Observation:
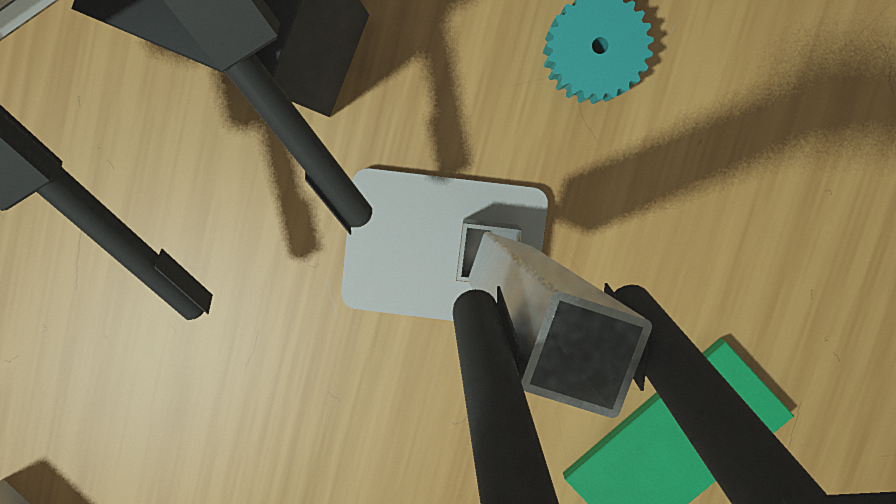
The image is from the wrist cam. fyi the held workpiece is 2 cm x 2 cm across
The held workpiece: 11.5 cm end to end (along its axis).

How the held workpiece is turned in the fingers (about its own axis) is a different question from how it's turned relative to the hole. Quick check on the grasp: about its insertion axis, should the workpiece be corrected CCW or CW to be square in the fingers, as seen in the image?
CCW
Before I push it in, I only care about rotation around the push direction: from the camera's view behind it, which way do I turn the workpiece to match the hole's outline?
Counterclockwise
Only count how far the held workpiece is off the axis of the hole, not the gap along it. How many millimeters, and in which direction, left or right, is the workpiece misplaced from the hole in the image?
4.0 mm, right
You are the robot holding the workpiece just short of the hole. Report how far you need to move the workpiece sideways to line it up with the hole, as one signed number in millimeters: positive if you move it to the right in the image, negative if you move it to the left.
-4.0 mm
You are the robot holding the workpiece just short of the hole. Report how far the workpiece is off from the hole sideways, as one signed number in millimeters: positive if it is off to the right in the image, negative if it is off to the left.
+4.0 mm
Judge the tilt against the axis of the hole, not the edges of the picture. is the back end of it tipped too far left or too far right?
right
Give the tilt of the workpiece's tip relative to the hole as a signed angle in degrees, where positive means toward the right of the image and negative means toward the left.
-5°
